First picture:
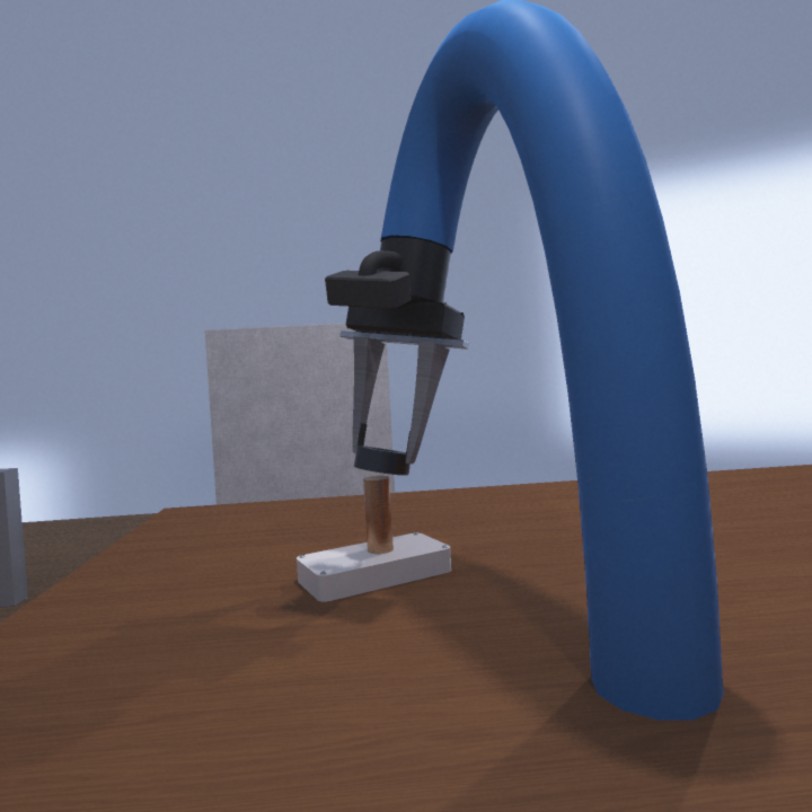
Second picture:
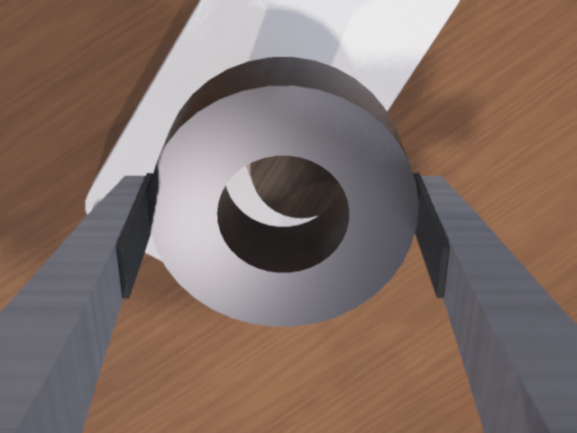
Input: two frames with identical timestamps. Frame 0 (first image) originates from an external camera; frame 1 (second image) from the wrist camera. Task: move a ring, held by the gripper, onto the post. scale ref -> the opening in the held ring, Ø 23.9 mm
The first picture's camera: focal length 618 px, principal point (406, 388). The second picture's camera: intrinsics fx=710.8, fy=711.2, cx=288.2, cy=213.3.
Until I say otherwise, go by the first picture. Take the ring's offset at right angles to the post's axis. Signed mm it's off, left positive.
-4.6 mm
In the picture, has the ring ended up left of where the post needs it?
No
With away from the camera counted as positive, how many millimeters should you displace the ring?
2.9 mm
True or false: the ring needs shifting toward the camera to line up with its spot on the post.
False
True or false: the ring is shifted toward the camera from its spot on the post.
True
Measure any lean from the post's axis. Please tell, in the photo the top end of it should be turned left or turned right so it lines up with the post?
left
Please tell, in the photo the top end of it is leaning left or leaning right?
right
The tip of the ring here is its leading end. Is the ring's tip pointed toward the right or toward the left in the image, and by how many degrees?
Toward the left, 12°
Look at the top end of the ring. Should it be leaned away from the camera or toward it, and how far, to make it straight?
Toward the camera, 5 degrees
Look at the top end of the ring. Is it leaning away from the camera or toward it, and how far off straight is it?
Away from the camera, 5 degrees
